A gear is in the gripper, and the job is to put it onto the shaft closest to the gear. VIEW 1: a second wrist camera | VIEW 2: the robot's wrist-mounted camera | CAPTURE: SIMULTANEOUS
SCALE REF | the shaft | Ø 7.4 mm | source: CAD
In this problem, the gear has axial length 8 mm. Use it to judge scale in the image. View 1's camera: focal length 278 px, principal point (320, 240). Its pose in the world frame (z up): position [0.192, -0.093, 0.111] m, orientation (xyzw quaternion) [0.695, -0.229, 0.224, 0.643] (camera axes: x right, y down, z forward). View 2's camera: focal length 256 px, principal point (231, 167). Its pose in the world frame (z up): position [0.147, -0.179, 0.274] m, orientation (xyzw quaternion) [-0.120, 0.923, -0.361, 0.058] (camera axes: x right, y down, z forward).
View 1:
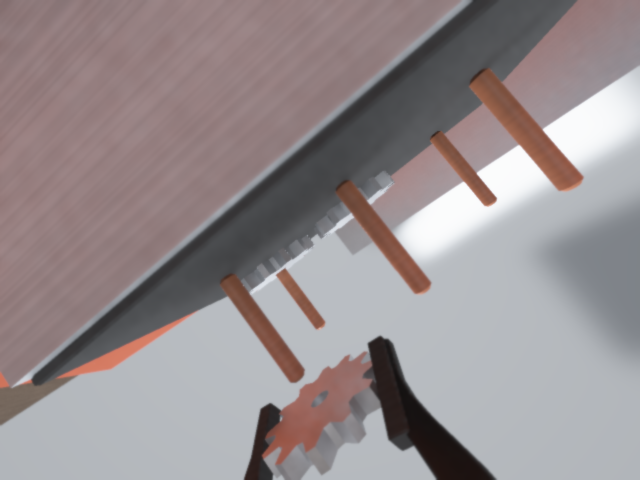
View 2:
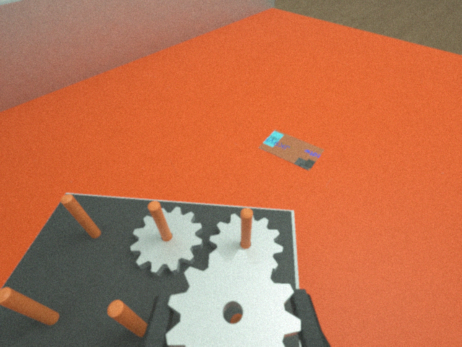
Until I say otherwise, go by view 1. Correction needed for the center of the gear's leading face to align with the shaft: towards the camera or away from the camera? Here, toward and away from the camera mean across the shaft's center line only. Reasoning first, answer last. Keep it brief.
Leading end at (319, 398), shaft at (299, 378)
Gap along the axis ≈ 10.5 mm
Pushed straight on, it lands at (303, 376)
Its miss has a component of 1.0 px towards the camera
Scale that way ≈ 0.67 px/mm
Offset = 1.0 / 0.67 = 1.5 mm
Answer: Away
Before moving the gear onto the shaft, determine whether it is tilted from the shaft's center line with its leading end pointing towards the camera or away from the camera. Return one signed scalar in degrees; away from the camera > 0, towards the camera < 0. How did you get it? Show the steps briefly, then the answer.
Leading end at (319, 398)
10 mm back along its center line: (335, 420)
If it were straight, that would be at (335, 420)
The difference has a component of 0.1 px away from the camera
At about 1.17 px/mm, that's 0.1 / 1.17 = 0.1 mm
Its rear end leans asin(0.1 / 10) = 1° that way, so its leading end points towards the camera
Answer: -1
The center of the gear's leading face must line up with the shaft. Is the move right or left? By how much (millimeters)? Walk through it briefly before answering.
Leading end at (319, 398), shaft at (299, 378)
Gap along the axis ≈ 10.5 mm
Pushed straight on, it lands at (303, 376)
Its miss has a component of 4.7 px right
Scale that way ≈ 2.72 px/mm
Offset = 4.7 / 2.72 = 1.7 mm
Answer: Left, 1.7 mm
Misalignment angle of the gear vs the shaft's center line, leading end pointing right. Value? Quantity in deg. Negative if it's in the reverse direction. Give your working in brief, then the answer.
Leading end at (319, 398)
10 mm back along its center line: (335, 420)
If it were straight, that would be at (335, 420)
The difference has a component of 0.3 px left
At about 2.78 px/mm, that's 0.3 / 2.78 = 0.1 mm
Its rear end leans asin(0.1 / 10) = 1° that way, so its leading end points right
Answer: 1
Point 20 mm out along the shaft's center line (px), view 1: (330, 421)
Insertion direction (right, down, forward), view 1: [-0.61, -0.79, 0.07]
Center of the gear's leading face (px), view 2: (232, 317)
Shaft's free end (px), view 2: (238, 322)
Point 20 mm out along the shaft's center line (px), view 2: (238, 310)
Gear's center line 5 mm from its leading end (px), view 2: (232, 313)
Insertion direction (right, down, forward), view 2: [0.02, 0.68, 0.73]
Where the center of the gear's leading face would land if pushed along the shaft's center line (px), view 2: (233, 322)
